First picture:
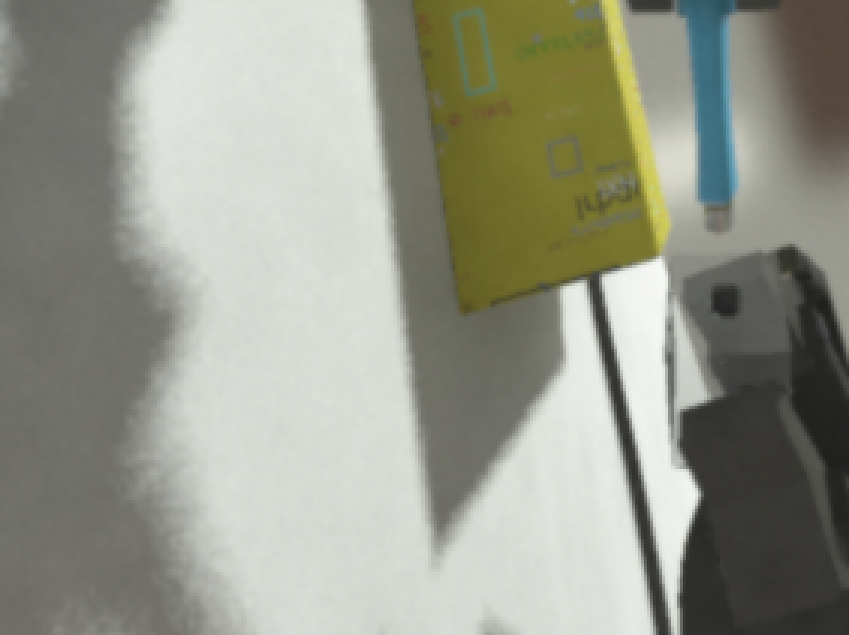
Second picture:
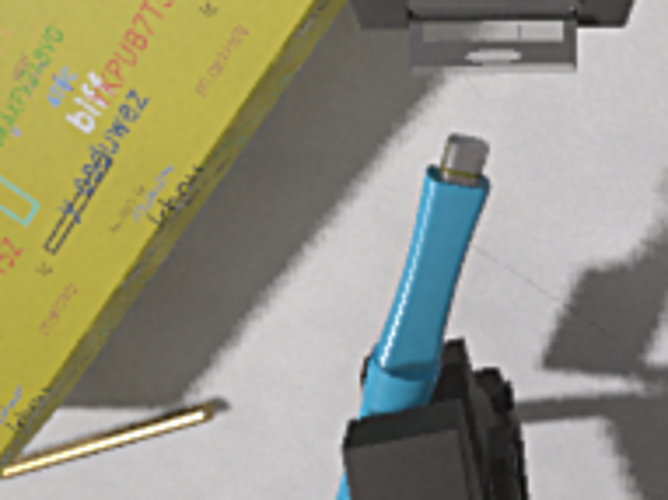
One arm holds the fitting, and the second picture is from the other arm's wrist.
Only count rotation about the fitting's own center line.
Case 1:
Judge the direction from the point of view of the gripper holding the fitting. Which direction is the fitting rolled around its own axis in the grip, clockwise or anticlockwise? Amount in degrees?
Clockwise, 13°
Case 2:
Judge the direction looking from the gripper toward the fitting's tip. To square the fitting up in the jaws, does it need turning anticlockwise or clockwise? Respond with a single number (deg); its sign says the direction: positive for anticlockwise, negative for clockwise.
13
